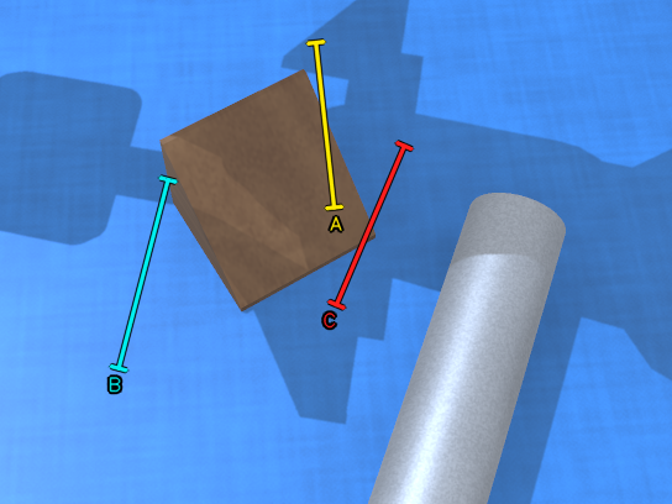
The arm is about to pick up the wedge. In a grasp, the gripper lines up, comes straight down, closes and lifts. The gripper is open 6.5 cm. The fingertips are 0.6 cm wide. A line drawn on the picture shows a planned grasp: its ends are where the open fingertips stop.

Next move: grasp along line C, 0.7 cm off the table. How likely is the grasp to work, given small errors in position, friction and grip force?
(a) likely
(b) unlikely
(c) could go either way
b
